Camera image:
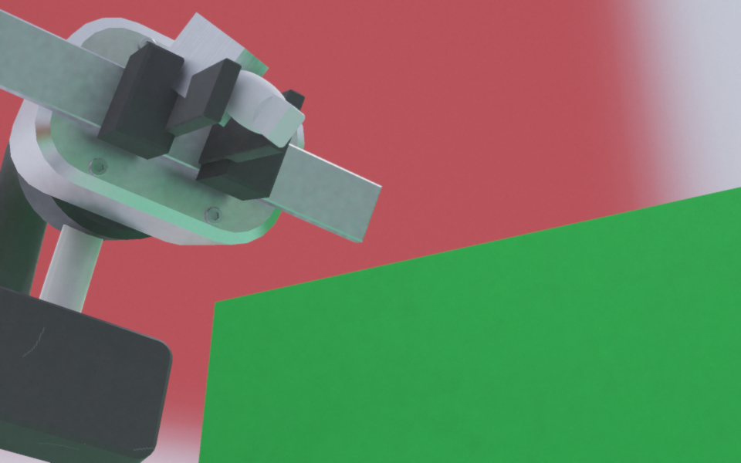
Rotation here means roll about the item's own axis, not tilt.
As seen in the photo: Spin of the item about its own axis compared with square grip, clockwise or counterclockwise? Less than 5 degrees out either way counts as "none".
Clockwise
